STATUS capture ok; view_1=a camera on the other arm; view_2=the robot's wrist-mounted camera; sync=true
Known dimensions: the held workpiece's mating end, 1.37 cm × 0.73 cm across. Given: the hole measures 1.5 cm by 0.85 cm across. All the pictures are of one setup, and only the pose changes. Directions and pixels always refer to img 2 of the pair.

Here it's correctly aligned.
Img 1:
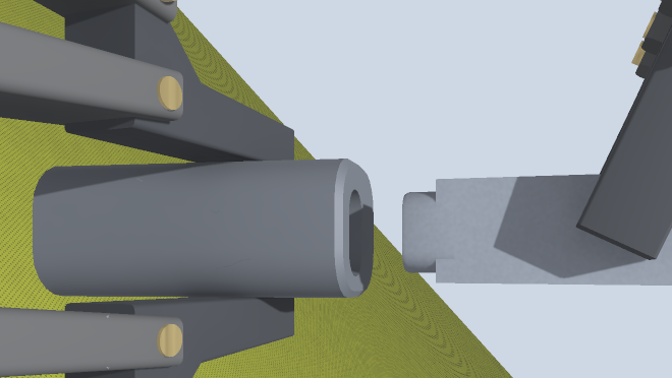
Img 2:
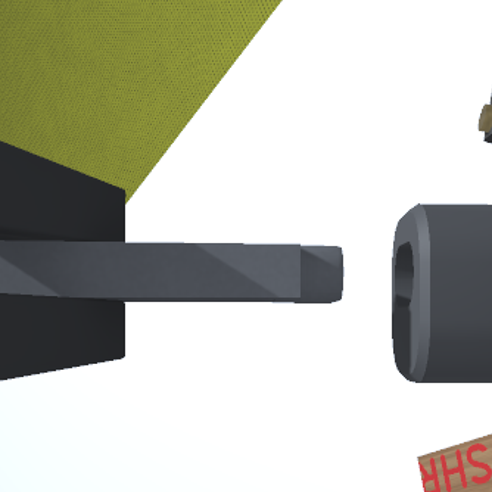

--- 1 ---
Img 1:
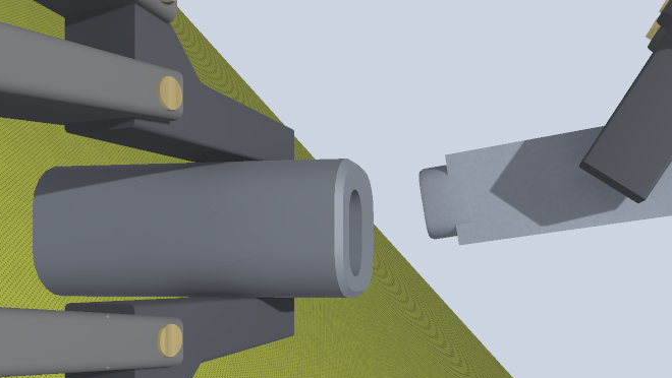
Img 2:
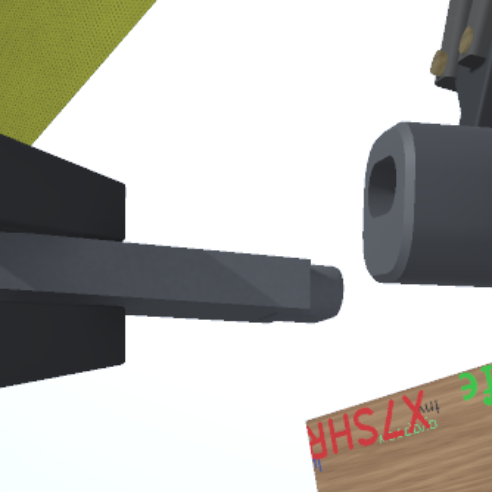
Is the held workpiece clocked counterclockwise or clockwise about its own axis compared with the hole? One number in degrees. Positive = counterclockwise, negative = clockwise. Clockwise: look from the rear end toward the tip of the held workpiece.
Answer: 7
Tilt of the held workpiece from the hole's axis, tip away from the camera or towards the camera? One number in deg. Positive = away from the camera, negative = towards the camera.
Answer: 8
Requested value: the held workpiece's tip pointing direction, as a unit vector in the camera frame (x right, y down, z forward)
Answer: [0.94, 0.06, 0.34]

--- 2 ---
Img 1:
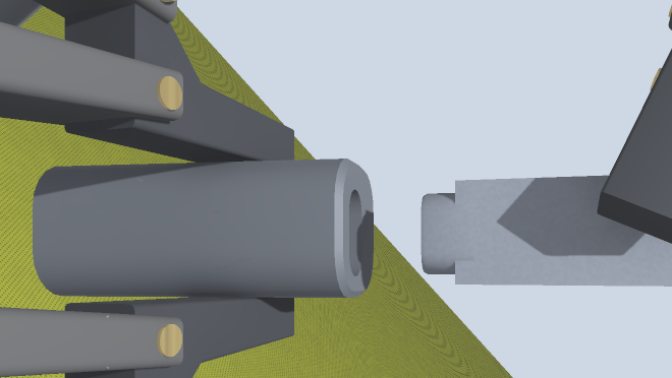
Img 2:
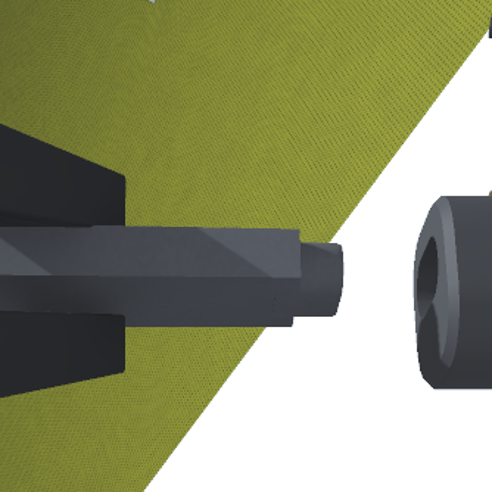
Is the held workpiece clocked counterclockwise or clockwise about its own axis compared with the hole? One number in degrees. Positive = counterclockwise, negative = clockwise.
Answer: 0
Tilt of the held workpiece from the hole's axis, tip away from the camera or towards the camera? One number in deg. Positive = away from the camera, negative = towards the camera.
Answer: 0
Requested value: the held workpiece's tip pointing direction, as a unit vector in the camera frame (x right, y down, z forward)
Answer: [1.00, 0.00, 0.07]

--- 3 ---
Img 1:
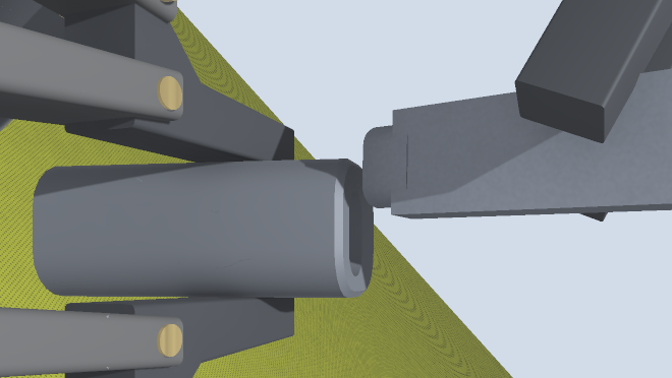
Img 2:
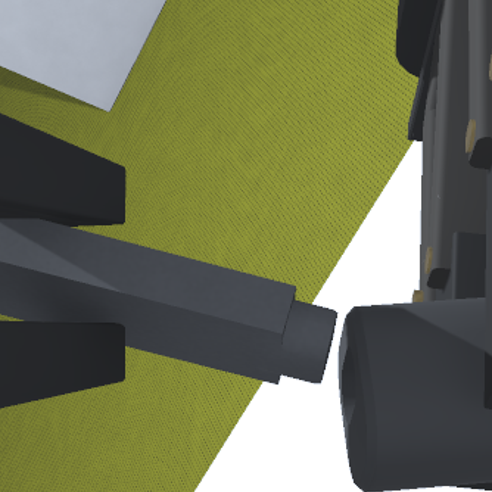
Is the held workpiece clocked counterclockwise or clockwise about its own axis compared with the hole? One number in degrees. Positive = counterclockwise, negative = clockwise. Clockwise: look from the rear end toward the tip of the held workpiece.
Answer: -2
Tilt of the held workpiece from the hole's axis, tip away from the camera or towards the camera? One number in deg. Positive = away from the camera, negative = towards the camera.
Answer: -8
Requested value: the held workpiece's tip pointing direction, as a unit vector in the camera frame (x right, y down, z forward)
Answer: [0.97, 0.25, -0.06]

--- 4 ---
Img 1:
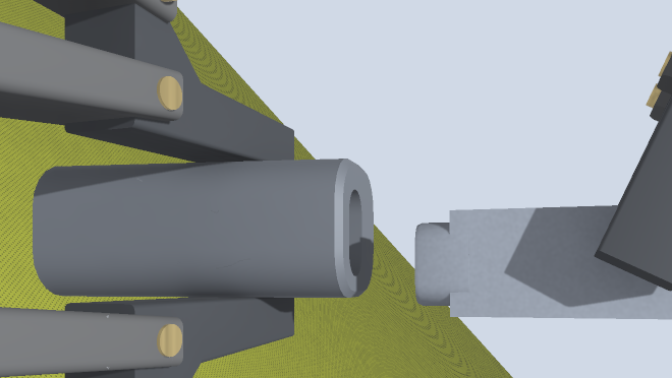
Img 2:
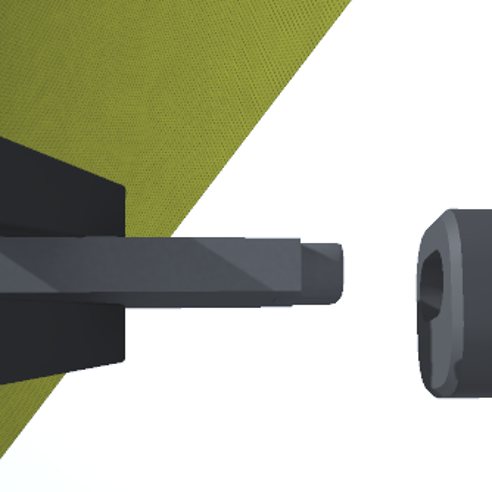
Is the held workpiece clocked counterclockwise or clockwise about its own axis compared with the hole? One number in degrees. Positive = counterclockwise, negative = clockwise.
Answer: -1
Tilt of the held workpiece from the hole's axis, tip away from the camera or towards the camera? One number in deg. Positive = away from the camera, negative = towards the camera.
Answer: 0
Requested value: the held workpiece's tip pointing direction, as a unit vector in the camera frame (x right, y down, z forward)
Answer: [1.00, -0.01, 0.08]

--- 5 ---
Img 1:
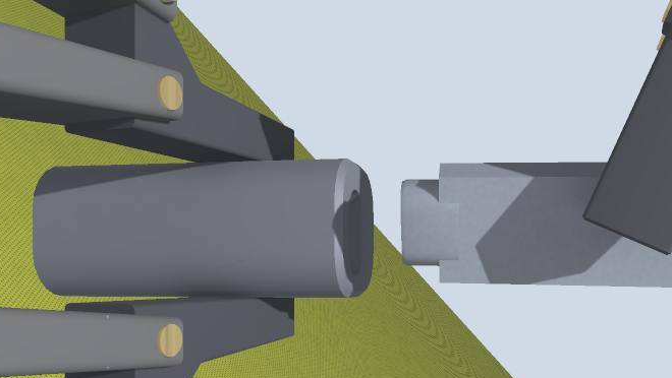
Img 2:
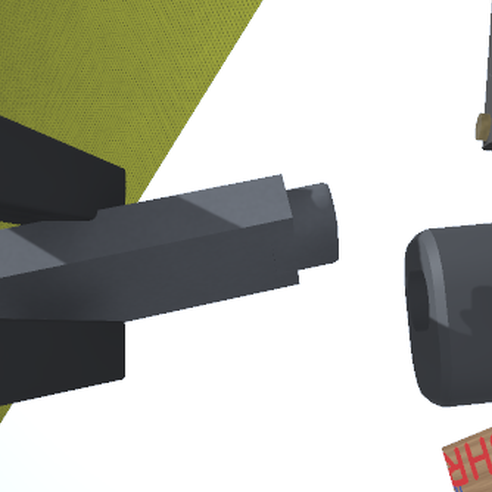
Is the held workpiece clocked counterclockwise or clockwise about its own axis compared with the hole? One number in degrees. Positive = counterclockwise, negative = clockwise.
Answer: 27
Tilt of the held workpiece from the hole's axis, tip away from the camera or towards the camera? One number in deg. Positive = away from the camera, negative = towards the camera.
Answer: 0
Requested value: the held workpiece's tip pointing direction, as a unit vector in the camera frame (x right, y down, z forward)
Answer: [0.98, -0.21, 0.05]
